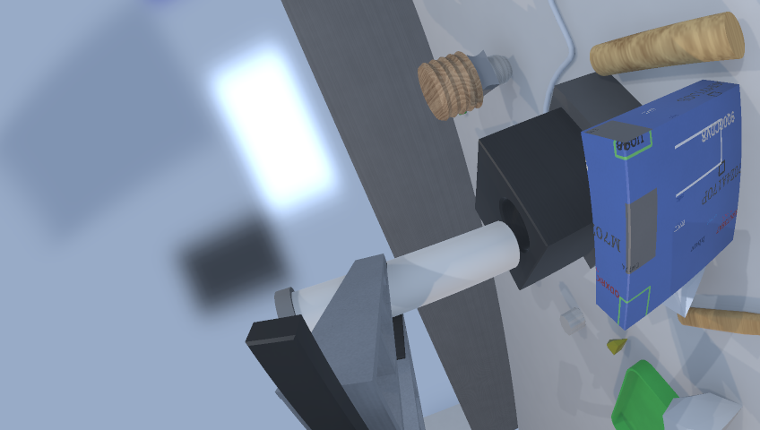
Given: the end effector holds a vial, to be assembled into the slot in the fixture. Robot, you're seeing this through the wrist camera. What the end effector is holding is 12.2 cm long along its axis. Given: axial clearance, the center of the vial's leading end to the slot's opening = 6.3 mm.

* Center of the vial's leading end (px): [506, 244]
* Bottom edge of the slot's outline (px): [525, 250]
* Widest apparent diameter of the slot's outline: 56 px
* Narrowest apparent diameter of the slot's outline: 18 px
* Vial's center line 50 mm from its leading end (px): [424, 276]
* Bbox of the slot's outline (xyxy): [500, 199, 528, 251]
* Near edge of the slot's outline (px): [522, 220]
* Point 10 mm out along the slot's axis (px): [497, 232]
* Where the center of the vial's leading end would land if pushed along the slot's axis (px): [516, 239]
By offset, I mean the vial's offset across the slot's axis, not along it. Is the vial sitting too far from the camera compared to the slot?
Yes
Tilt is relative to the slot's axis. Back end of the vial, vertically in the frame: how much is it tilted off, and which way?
3°, up
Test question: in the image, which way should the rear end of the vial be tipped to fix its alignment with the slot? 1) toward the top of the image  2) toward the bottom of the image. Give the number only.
2
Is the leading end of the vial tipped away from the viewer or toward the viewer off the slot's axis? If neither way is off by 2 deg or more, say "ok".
Away
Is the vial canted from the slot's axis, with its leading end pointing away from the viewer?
Yes
